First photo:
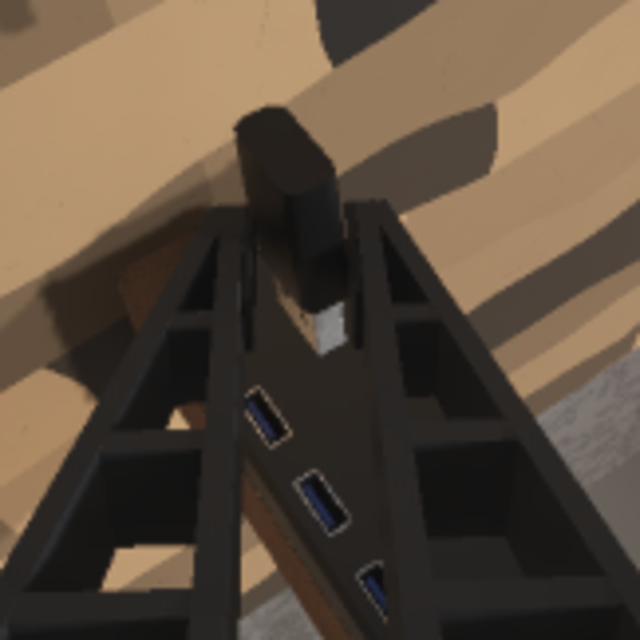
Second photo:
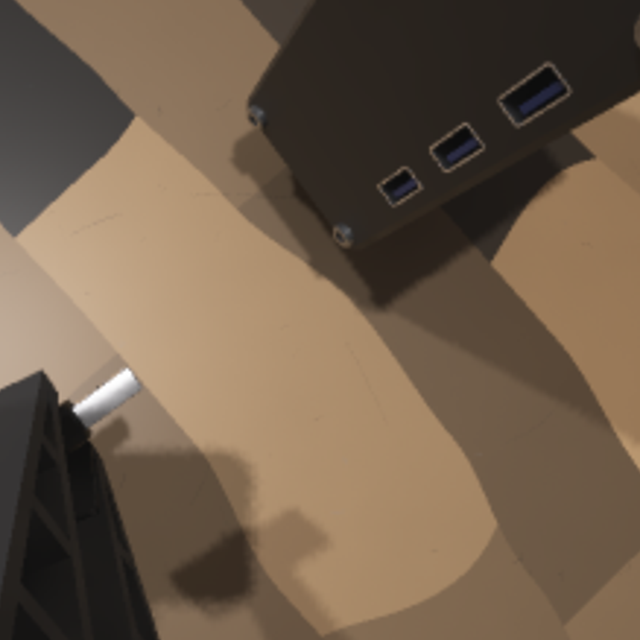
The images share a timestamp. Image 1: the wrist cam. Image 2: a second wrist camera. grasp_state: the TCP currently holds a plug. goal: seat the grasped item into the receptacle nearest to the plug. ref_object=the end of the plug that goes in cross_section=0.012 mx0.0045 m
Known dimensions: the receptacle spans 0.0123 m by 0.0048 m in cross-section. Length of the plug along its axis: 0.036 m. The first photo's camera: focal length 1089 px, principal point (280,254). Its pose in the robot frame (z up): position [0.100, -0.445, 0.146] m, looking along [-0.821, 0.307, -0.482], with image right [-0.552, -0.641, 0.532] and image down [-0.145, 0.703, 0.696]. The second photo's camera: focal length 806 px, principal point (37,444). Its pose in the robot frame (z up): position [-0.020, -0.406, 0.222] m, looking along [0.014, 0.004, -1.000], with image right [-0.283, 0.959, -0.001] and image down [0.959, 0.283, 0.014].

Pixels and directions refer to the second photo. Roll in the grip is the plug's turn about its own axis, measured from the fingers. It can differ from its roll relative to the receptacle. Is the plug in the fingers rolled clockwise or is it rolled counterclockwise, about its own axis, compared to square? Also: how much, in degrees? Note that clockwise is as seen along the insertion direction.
Counterclockwise, 29°
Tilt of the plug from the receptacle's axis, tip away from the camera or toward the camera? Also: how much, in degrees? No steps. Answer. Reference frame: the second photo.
Toward, 7°
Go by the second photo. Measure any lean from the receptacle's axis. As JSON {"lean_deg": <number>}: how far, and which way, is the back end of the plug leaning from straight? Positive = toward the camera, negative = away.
{"lean_deg": -7}
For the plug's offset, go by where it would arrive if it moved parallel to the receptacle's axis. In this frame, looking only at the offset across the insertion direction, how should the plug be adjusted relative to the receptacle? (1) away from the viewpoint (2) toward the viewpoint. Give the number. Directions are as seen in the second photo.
2
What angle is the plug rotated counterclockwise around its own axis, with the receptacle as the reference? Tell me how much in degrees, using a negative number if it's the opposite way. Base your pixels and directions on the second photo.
-2
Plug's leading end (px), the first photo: (311,320)
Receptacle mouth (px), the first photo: (322,502)
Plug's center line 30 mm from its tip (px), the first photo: (288,182)
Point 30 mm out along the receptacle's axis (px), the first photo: (318,441)
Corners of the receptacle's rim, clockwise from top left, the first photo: (295,483), (315,470), (350,521), (329,534)
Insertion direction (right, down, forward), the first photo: [0.06, 0.54, 0.84]
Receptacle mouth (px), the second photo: (455,148)
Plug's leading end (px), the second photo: (134,376)
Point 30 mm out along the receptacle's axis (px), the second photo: (316,252)
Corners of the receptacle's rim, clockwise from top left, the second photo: (430,150), (466,123), (483,147), (446,171)
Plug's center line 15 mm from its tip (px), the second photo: (66,427)
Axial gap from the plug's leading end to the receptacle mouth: 68 mm
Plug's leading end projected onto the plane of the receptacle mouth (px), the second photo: (443,146)
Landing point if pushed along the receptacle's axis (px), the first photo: (322,488)
